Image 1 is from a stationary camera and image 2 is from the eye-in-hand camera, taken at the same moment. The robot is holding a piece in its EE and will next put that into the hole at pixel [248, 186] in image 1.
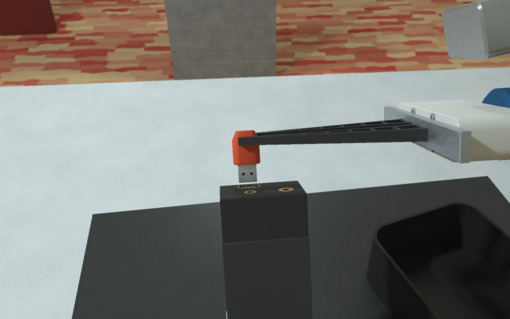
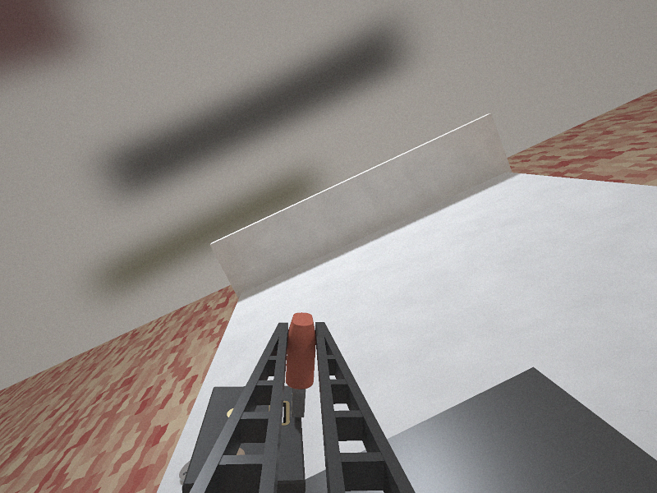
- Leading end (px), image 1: (247, 181)
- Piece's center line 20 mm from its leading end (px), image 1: (246, 151)
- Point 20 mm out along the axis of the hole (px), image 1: (247, 156)
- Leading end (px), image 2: (297, 407)
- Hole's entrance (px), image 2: (279, 412)
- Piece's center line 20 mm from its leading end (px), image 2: (300, 355)
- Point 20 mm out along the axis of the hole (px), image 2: (279, 360)
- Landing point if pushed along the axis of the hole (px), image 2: (297, 412)
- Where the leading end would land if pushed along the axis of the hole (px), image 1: (248, 184)
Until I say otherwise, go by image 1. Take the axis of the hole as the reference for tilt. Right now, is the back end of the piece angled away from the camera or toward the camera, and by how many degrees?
Away from the camera, 2 degrees
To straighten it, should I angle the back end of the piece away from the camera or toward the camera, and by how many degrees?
Toward the camera, 2 degrees
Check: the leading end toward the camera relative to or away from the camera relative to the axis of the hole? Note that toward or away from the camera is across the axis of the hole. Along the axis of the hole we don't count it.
Away
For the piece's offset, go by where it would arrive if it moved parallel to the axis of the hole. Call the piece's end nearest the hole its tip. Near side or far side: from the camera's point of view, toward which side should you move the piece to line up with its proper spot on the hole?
Near side
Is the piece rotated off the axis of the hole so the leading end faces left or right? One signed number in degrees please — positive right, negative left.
0
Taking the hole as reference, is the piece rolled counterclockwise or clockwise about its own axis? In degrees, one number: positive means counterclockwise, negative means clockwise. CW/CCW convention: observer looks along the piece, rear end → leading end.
-2
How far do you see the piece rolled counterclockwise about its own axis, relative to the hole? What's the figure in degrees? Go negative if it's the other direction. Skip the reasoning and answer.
-2
